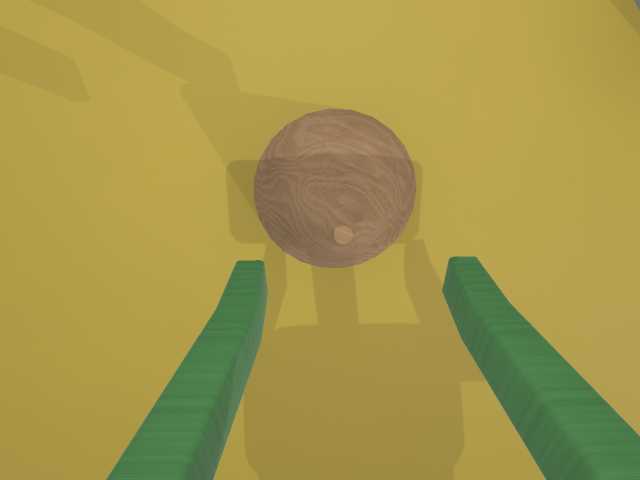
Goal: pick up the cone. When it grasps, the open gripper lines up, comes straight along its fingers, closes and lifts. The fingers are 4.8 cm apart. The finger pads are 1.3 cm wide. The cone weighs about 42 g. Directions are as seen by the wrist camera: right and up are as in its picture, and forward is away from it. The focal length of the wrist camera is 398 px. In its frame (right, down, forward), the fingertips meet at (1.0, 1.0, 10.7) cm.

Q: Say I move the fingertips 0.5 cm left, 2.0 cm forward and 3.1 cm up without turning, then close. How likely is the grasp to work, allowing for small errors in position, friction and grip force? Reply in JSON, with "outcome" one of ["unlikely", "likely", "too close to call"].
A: {"outcome": "unlikely"}
